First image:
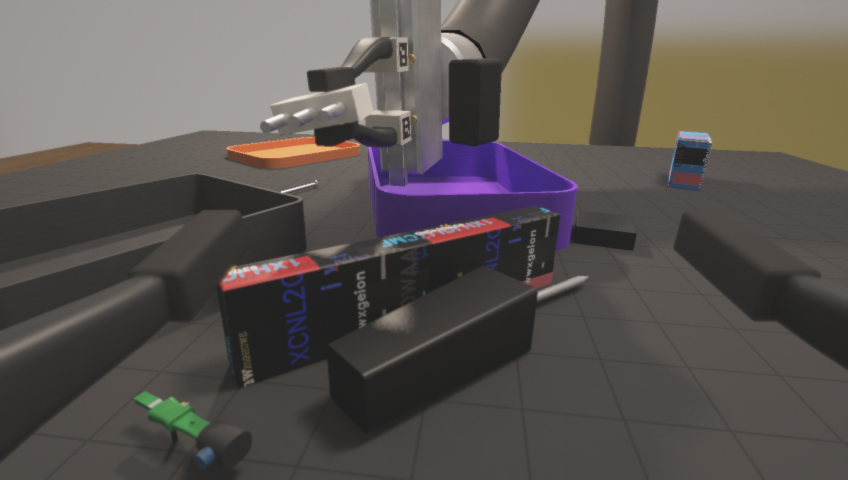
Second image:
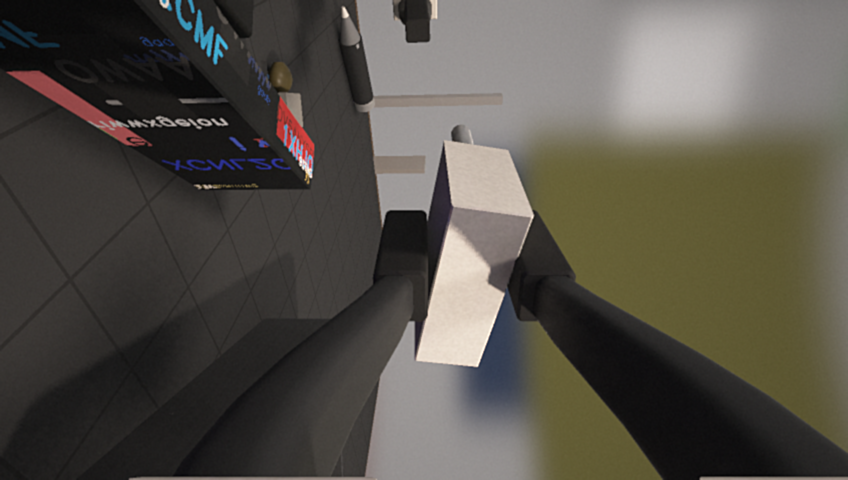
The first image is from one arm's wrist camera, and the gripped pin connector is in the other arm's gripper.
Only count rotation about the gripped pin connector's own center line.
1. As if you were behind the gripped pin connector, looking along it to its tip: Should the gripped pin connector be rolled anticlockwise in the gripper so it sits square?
yes
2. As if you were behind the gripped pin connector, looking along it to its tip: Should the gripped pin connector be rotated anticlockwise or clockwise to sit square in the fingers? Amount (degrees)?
anticlockwise, 10°
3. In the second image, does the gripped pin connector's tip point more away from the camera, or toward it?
away
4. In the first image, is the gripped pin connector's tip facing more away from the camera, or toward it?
toward
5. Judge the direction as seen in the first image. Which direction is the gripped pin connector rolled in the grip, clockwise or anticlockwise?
anticlockwise
